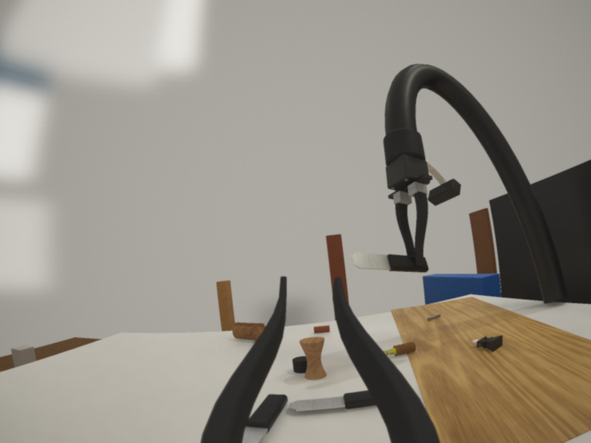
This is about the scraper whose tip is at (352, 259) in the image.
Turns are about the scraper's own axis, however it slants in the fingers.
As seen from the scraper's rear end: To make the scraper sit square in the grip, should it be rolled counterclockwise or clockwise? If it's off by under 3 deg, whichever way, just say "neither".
Counterclockwise
